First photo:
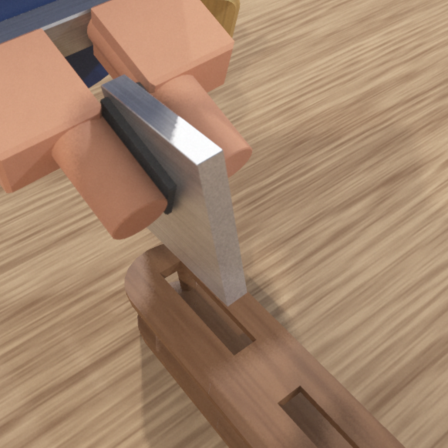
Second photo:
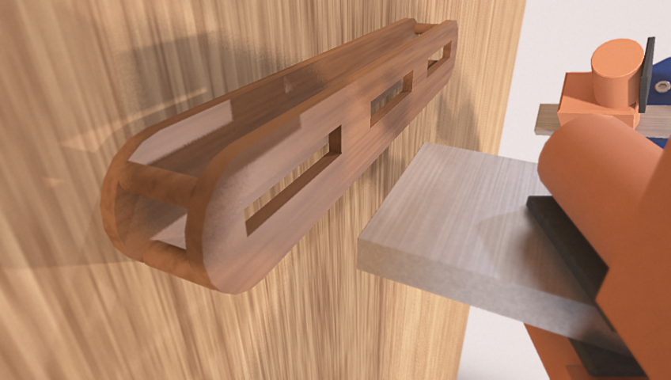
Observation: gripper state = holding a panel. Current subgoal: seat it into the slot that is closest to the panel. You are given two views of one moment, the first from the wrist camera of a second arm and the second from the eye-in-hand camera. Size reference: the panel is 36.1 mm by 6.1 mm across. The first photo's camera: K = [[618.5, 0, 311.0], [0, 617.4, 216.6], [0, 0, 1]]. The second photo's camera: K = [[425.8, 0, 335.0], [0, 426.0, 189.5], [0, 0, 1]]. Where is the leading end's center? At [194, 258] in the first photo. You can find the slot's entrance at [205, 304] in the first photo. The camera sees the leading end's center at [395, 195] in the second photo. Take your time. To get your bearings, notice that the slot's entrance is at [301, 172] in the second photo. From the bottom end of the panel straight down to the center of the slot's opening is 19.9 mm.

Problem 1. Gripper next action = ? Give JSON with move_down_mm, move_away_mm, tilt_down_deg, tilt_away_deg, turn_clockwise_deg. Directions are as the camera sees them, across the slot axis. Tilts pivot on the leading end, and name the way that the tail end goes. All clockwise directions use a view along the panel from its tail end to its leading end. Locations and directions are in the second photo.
{"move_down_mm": -0.4, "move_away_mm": -0.1, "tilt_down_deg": -1, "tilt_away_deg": -2, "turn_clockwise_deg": 2}
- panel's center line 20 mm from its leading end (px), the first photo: [180, 205]
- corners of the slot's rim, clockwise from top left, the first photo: [159, 273], [181, 260], [256, 339], [234, 355]
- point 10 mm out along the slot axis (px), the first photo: [201, 282]
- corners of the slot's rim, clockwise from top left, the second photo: [241, 200], [341, 124], [341, 153], [247, 237]
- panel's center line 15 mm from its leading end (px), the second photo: [479, 215]
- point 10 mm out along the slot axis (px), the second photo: [346, 182]
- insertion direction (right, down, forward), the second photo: [-0.90, -0.20, 0.39]
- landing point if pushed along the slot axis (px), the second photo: [300, 174]
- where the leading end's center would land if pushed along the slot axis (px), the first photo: [204, 305]
